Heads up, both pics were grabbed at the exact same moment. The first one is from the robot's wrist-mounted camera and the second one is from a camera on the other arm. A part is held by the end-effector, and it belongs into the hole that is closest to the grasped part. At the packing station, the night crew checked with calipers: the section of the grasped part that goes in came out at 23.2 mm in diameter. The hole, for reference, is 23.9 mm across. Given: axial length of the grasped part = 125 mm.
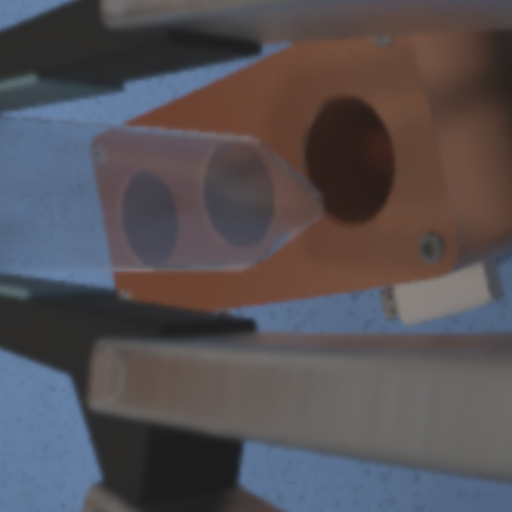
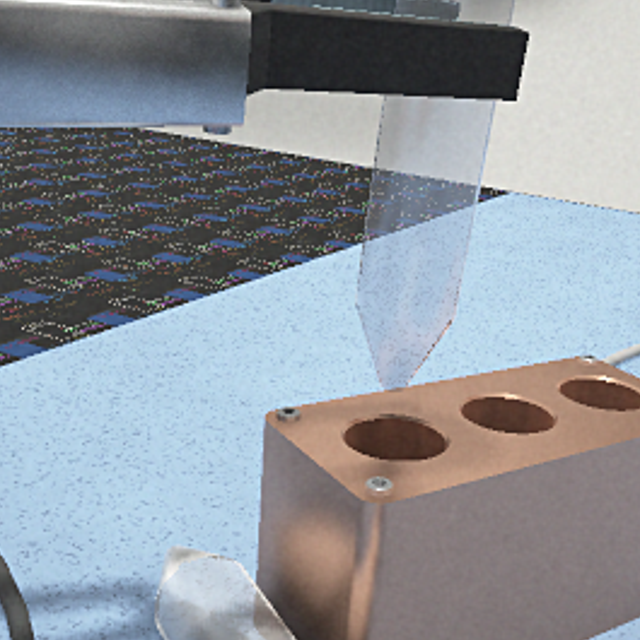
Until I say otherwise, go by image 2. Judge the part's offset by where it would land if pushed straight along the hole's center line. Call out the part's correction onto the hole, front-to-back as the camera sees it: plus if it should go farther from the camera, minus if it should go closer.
-7.0 mm
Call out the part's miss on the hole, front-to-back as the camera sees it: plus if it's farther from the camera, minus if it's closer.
+7.0 mm
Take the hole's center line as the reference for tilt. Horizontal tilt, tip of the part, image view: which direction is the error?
Left
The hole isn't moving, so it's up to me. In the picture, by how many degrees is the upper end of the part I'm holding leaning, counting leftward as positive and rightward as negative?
-3.5°
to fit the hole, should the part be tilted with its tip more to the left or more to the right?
right
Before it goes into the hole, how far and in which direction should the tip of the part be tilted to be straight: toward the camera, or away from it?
8.2° toward the camera
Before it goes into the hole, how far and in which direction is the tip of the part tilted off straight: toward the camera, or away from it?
8.2° away from the camera
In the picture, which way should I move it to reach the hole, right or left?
right
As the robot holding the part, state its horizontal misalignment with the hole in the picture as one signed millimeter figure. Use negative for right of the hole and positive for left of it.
+1.8 mm
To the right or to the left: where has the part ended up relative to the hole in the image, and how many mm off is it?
To the left, 1.8 mm
